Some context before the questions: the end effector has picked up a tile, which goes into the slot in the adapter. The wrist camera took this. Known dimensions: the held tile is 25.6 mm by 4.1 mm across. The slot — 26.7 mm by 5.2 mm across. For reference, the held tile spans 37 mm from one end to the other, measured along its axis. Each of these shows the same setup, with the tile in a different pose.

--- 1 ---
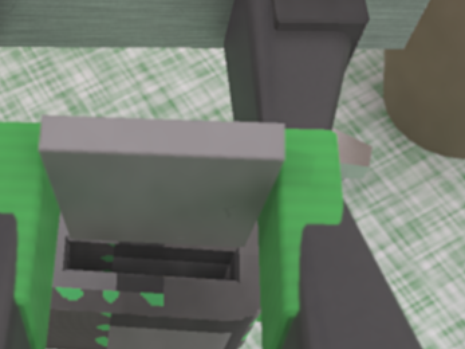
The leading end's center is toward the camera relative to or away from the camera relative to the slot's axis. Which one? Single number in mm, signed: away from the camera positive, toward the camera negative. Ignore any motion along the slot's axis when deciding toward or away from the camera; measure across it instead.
+0.1
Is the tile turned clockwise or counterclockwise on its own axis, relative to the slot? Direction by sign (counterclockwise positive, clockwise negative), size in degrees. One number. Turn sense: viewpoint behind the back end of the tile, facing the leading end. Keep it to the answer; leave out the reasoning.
-1
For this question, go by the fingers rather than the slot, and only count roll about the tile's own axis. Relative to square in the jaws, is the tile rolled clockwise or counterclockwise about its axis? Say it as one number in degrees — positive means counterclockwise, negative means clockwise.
-1

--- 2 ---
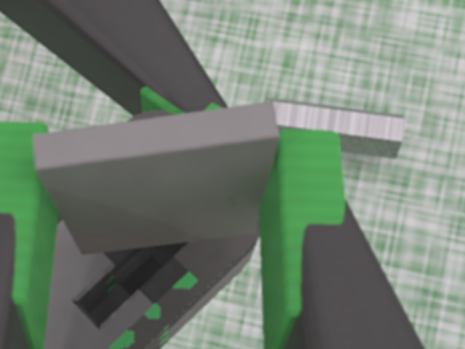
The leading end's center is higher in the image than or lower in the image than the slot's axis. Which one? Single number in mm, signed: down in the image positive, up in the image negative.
-2.1
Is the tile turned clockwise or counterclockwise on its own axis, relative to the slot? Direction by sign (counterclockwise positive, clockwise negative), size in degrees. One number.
-37
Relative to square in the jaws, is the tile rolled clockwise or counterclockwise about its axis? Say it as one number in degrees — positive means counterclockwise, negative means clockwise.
+9

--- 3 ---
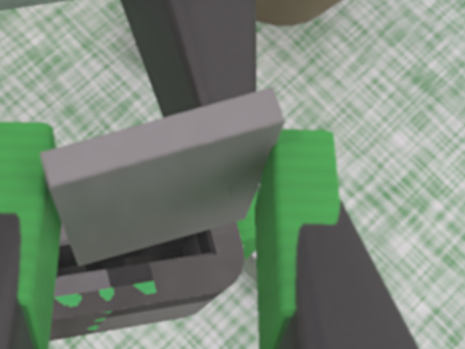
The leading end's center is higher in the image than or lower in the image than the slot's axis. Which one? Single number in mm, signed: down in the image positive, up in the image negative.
+1.9
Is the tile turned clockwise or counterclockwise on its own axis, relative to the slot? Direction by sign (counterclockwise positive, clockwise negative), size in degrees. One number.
+4
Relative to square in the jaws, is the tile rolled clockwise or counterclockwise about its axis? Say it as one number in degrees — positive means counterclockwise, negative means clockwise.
+19
